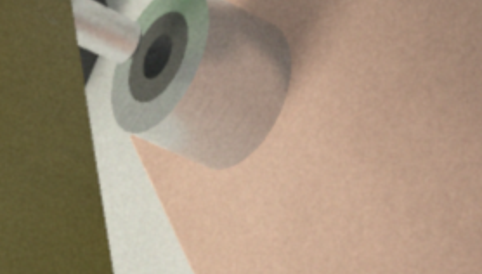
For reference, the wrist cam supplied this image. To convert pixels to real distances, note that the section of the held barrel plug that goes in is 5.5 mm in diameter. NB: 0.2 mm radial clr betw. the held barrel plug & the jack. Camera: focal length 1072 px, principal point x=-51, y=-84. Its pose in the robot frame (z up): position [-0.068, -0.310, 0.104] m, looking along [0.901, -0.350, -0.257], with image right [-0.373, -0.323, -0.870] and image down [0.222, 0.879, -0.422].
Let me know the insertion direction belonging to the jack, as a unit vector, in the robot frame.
[0.00, 0.00, -1.00]
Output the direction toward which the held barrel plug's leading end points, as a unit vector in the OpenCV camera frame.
[0.87, 0.42, 0.26]
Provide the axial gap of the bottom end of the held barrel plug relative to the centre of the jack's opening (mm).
4 mm
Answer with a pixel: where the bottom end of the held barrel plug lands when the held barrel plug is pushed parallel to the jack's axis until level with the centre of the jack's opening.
x=157, y=56
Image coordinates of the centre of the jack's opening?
x=157, y=56
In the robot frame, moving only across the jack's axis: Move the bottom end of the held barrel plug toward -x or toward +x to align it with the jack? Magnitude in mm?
0 mm
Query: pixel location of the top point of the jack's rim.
x=167, y=34
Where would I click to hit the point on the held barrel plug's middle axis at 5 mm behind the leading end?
x=98, y=28
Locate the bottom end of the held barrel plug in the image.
x=132, y=44
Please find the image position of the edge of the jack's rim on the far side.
x=147, y=51
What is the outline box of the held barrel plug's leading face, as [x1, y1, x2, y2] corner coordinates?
[123, 30, 142, 59]
